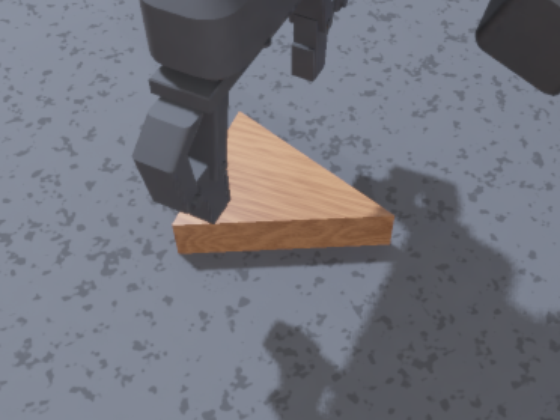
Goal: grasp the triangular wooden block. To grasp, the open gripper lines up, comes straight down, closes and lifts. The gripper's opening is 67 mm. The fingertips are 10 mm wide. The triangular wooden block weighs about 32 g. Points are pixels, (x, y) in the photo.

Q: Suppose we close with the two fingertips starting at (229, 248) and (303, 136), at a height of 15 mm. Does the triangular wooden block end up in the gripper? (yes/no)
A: yes
